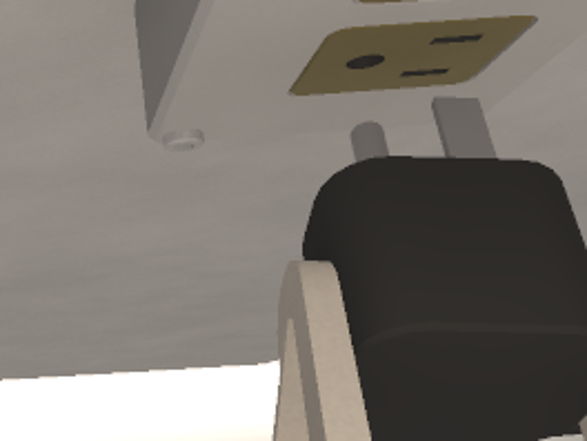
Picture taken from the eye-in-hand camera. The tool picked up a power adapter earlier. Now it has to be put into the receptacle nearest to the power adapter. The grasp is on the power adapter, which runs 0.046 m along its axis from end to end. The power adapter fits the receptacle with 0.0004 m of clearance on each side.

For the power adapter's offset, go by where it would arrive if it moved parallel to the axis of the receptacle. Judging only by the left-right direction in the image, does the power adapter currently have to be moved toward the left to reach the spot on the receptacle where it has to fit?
No
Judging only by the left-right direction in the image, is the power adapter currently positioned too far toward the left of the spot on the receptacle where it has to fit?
Yes
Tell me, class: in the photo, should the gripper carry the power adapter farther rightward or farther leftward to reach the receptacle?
It should carry it farther rightward.
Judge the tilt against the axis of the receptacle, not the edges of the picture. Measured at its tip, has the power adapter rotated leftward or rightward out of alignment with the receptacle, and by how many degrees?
Leftward, 4°
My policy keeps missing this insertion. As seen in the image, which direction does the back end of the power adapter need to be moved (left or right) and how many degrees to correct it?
Left, 4 degrees
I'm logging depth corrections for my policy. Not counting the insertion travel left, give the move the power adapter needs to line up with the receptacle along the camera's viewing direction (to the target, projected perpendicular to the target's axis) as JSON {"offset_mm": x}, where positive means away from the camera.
{"offset_mm": -3.2}
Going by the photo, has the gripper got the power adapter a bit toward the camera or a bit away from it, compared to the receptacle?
A bit away from the camera, 3.2 mm.
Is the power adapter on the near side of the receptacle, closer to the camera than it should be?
No
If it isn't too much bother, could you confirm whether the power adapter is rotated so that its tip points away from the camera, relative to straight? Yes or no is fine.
Yes
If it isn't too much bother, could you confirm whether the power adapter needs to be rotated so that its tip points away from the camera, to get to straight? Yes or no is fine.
No
